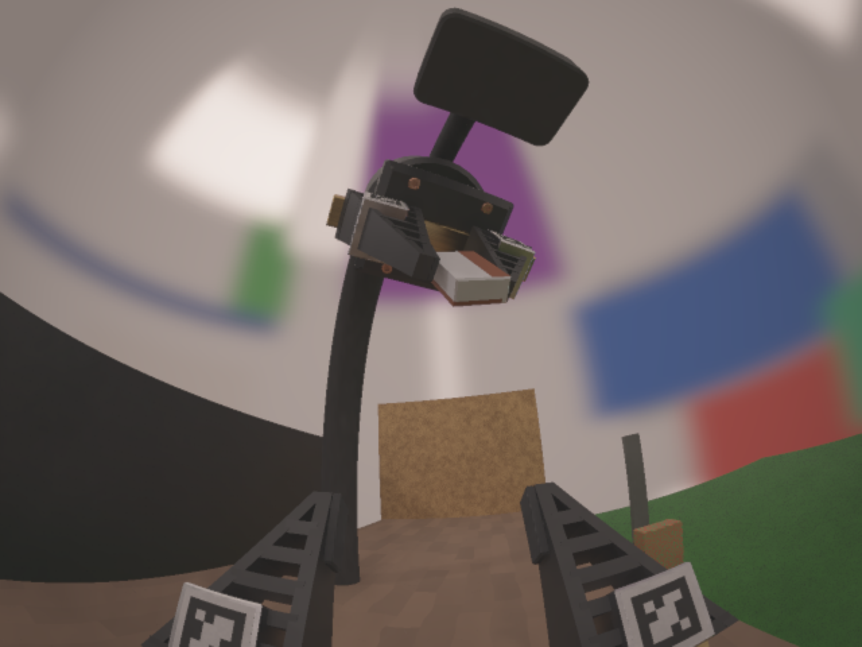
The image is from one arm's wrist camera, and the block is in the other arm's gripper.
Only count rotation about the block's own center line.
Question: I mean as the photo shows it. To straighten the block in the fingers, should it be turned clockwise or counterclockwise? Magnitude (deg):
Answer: 15 degrees clockwise

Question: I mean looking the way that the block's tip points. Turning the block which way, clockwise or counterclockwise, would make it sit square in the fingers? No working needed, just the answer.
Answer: counterclockwise
